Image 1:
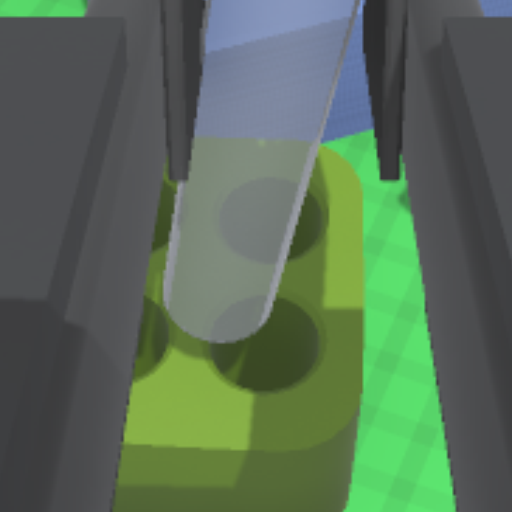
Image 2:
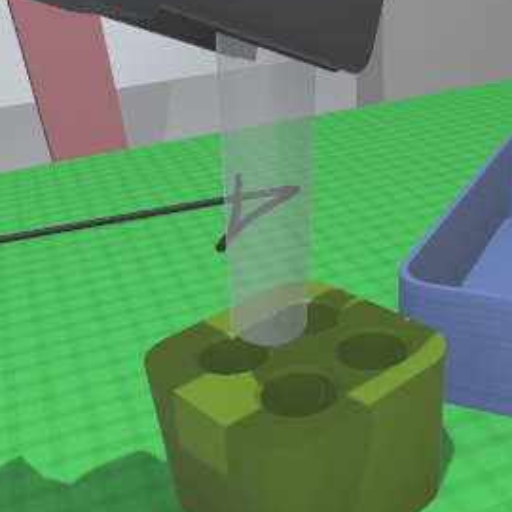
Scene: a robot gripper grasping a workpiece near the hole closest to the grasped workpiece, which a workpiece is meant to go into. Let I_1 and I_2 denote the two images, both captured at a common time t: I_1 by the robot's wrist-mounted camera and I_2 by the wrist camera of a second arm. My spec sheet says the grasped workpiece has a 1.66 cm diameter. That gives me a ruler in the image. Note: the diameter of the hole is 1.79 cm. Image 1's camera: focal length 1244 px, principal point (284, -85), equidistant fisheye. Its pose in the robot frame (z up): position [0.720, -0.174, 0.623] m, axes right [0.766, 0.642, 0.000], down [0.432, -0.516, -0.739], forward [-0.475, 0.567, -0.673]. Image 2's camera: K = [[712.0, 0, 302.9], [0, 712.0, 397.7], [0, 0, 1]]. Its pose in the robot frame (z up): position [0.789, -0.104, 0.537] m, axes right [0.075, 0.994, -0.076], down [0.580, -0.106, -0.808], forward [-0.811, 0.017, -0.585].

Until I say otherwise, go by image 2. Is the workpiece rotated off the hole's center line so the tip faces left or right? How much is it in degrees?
5 degrees left
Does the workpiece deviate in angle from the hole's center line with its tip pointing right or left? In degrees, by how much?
5 degrees left
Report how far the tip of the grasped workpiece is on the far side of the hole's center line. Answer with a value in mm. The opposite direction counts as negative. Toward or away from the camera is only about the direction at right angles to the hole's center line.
5
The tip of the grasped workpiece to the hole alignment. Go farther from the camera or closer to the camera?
closer
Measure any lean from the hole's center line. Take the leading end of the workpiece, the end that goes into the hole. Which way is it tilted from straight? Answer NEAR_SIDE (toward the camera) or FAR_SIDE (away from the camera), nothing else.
FAR_SIDE
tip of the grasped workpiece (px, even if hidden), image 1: (217, 297)
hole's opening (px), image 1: (264, 339)
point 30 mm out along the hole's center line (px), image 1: (261, 239)
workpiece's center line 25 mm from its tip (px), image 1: (237, 207)
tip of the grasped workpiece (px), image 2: (268, 325)
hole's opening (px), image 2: (298, 389)
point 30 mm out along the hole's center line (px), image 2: (286, 270)
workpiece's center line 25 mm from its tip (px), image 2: (267, 223)
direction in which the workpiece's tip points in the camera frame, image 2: [-0.03, 0.74, 0.67]
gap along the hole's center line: 15 mm
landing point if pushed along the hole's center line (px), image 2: (275, 380)
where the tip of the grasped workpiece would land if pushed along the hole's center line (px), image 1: (221, 343)
